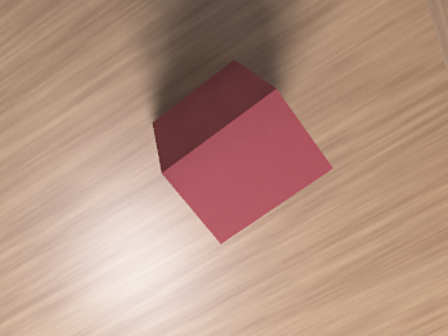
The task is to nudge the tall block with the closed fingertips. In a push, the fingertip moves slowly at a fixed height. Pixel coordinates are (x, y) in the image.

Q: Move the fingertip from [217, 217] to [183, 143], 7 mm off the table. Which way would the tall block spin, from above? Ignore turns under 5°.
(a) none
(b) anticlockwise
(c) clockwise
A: c
